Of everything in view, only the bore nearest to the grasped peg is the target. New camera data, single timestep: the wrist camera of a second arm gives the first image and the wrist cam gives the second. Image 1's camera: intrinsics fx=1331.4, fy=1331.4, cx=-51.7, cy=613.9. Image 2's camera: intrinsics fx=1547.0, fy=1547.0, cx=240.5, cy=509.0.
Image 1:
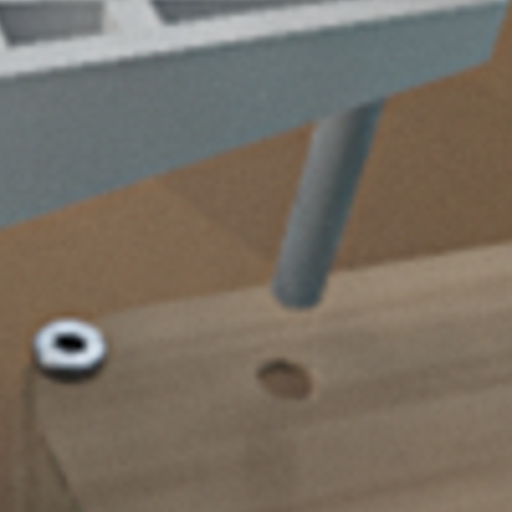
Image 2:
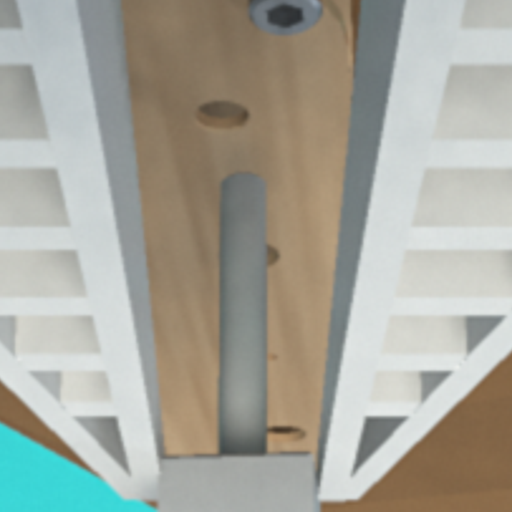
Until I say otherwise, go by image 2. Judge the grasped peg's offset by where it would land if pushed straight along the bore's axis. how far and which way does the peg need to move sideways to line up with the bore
2.2 mm left
